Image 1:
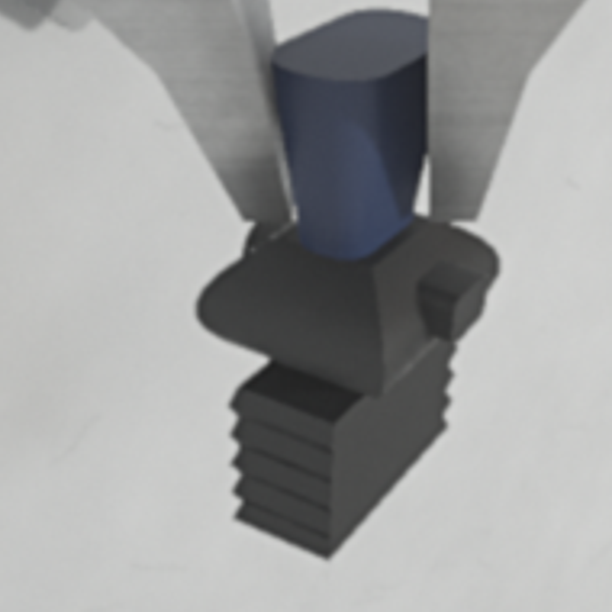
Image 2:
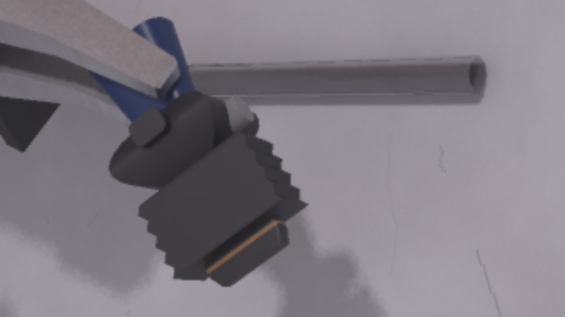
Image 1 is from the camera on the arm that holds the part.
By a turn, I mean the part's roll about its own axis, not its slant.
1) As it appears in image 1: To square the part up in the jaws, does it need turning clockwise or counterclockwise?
Counterclockwise
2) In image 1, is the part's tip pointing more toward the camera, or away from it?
Away
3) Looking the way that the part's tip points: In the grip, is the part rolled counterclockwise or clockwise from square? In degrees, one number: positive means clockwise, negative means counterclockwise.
28
